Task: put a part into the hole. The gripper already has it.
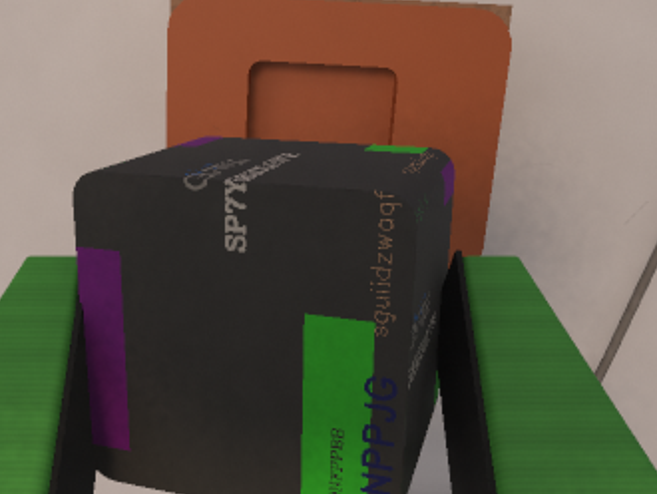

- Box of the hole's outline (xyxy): [243, 60, 399, 214]
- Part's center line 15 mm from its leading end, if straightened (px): (312,321)

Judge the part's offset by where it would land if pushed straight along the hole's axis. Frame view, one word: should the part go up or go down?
up

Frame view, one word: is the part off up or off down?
down
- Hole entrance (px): (318,139)

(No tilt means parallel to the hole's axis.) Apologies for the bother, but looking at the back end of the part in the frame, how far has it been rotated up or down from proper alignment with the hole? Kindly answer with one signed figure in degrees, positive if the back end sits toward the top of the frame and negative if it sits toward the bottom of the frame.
+1.8°

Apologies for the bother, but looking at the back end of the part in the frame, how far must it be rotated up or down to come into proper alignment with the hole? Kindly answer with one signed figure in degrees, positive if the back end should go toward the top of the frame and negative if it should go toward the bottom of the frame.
-1.8°
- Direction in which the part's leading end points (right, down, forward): [0.32, -0.27, 0.91]
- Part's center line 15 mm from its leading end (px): (273,314)
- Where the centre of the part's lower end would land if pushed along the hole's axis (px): (314,148)
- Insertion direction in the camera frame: [0.05, -0.32, 0.95]

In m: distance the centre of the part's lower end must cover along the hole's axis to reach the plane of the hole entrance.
Can't tell exactly when looking along the axis: roughly 0.0750 to 0.0940 m. A side view would settle it.
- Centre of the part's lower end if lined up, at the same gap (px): (321,258)
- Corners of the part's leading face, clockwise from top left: (189,135), (456,148), (437,413), (195,376)
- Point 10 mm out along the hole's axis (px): (318,147)
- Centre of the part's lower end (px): (313,273)

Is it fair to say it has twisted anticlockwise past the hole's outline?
Yes

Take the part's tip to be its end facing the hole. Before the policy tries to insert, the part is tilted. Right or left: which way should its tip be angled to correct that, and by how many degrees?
Left, 15.9 degrees

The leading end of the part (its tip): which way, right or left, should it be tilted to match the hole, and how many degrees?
Left, 15.9°
